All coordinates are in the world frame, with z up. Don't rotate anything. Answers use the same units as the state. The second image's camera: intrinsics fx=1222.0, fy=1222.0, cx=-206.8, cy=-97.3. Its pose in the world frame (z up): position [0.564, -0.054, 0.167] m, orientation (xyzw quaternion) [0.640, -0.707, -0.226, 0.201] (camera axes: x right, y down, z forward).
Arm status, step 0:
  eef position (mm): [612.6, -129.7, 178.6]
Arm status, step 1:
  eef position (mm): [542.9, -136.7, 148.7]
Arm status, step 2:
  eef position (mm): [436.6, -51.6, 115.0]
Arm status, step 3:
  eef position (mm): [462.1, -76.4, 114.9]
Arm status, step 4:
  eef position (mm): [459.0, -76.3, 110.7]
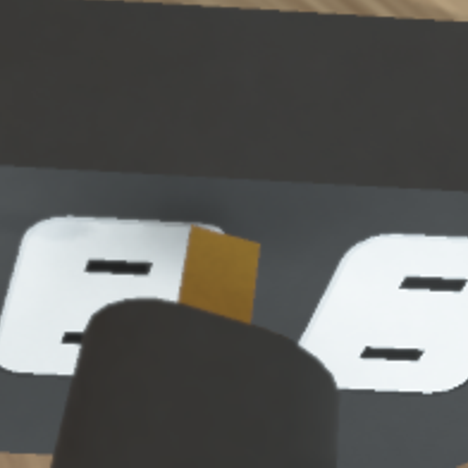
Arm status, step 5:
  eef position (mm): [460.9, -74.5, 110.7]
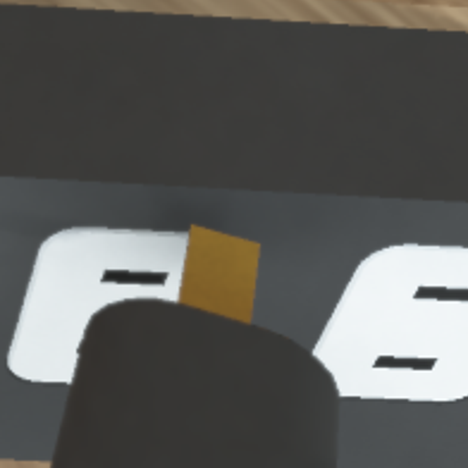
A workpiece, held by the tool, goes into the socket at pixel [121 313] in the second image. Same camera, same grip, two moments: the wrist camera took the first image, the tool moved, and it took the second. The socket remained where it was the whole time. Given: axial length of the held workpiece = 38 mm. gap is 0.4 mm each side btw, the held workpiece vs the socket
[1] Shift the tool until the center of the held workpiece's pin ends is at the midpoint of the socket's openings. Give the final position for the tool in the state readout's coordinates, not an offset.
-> [445.2, -68.1, 102.8]
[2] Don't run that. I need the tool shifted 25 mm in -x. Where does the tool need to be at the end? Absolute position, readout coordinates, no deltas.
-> [435.9, -74.5, 110.7]
